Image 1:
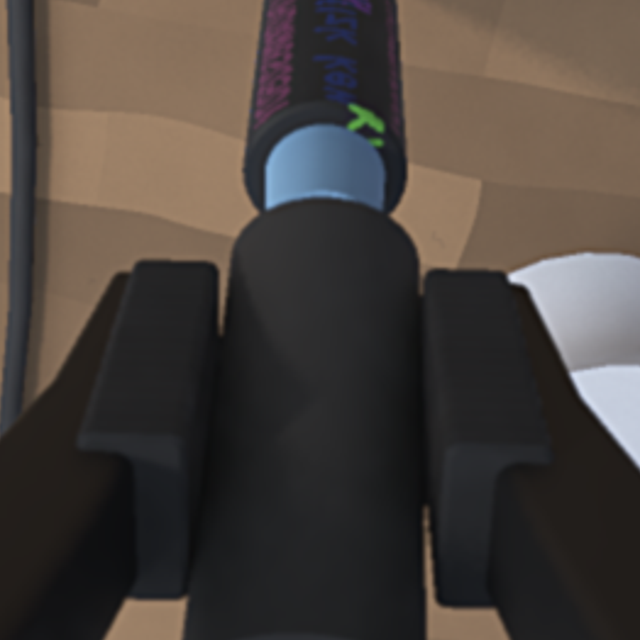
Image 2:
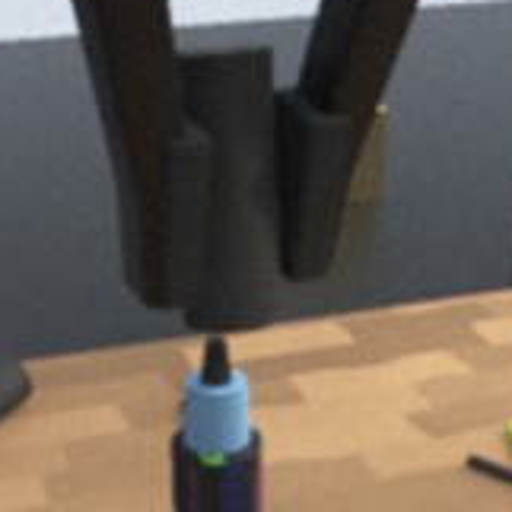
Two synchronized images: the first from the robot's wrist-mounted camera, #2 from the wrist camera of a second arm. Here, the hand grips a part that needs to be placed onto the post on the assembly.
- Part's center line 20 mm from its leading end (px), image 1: (316, 422)
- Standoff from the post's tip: 6.8 mm
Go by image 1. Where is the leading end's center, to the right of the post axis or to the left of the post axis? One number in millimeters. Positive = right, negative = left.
0.3
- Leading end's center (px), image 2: (232, 320)
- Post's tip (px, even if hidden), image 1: (321, 286)
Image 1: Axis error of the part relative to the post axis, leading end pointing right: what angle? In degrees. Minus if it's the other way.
1.0
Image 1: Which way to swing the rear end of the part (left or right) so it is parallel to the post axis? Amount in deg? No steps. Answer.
1.0° right
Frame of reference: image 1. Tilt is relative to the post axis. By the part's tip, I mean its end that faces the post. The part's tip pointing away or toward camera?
toward
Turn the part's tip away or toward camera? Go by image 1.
away
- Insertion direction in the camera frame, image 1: [0.00, -0.56, 0.83]
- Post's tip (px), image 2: (215, 339)
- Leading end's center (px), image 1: (325, 266)
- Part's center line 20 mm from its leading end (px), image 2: (226, 212)
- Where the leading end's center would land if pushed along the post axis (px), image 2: (232, 353)
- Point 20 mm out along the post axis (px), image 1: (317, 412)
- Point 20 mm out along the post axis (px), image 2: (215, 240)
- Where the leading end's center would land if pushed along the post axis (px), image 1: (326, 227)
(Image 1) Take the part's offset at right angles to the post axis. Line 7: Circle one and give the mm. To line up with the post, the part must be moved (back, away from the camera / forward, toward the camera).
Back, away from the camera, 7.5 mm
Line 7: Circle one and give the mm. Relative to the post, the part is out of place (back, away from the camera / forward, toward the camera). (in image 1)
Forward, toward the camera, 7.5 mm
